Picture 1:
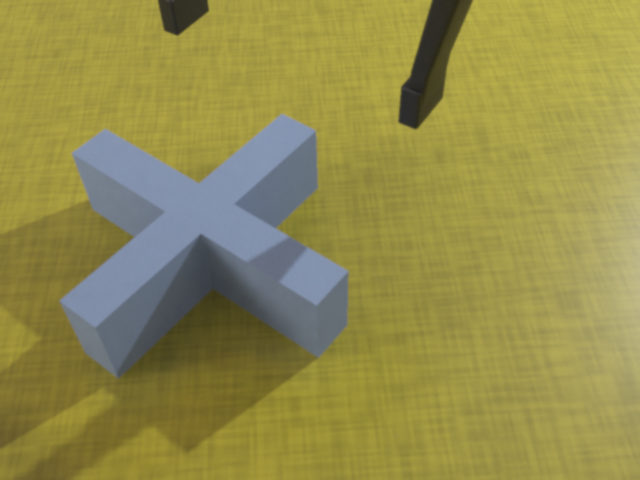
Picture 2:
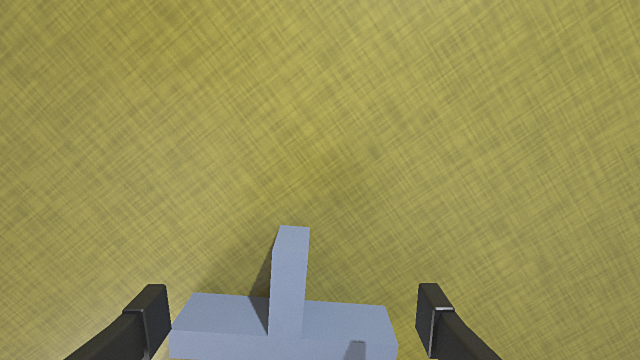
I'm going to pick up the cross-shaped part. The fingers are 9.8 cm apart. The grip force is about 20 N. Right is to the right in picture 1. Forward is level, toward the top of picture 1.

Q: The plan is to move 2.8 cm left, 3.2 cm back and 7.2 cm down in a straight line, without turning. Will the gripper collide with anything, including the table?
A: Yes.
